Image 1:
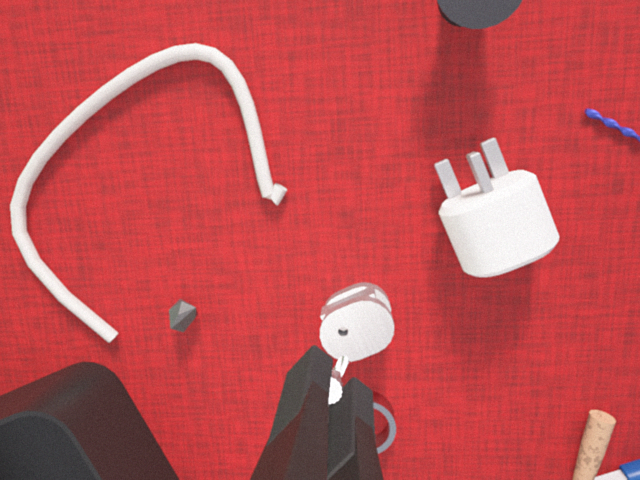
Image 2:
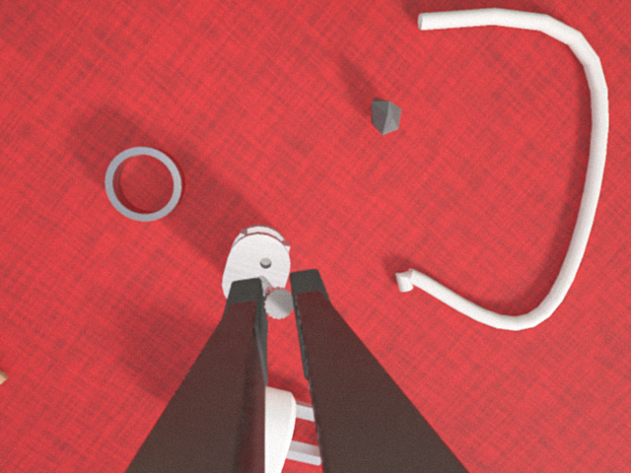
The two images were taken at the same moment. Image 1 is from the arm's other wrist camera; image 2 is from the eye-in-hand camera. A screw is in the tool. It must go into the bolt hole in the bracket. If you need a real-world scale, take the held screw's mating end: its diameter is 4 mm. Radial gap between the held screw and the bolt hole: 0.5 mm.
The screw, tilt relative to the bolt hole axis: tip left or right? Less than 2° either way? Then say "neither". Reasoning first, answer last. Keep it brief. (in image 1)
Tip at (344, 360)
20 mm back along its center line: (334, 378)
If it were straight, that would be at (343, 385)
The difference has a component of 8.9 px left
At about 2.71 px/mm, that's 8.9 / 2.71 = 3.3 mm
Its tail end leans asin(3.3 / 20) = 9° that way, so its tip points right
Final answer: right
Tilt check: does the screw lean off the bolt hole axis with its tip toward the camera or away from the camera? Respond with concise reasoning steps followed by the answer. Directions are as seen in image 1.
Tip at (344, 360)
20 mm back along its center line: (334, 378)
If it were straight, that would be at (343, 385)
The difference has a component of 6.0 px toward the camera
At about 2.45 px/mm, that's 6.0 / 2.45 = 2.4 mm
Its tail end leans asin(2.4 / 20) = 7° that way, so its tip points away from the camera
Final answer: away
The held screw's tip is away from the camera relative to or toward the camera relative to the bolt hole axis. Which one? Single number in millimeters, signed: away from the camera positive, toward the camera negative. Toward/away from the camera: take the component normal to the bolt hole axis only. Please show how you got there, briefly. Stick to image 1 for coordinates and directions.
Image 1: tip at (344, 360), bolt hole at (343, 331)
Image 2: tip at (261, 280), bolt hole at (265, 263)
Let g be the gap along the axis, d the offset away from image 1's camera, and s the offset to the right in image 1
s ≈ 1.2 mm
In image 1 it looks 11.3 mm out along the axis: 0.41 g + 0.91 d - 0.01 s = 11.3
In image 2 it looks 6.3 mm out along the axis: 0.24 g - 0.65 d + 0.72 s = 6.3
Solving: g = 25.4 mm, d = 1.0 mm
Final answer: 1.0
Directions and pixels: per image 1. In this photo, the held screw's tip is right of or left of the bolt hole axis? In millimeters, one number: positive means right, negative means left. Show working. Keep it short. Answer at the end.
Tip at (344, 360), bolt hole at (343, 331)
Gap along the axis ≈ 25.3 mm
Pushed straight in, it lands at (345, 334)
Its miss has a component of 2.6 px right
Scale that way ≈ 2.19 px/mm
Offset = 2.6 / 2.19 = 1.2 mm
Final answer: 1.2
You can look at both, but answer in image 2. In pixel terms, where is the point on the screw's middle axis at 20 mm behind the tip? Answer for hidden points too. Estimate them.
(272, 294)
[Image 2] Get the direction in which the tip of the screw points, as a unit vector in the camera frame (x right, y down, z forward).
[-0.29, -0.15, 0.95]
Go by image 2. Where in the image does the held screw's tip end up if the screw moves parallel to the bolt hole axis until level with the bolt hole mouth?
(261, 263)
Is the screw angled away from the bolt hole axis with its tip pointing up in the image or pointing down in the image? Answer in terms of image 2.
down
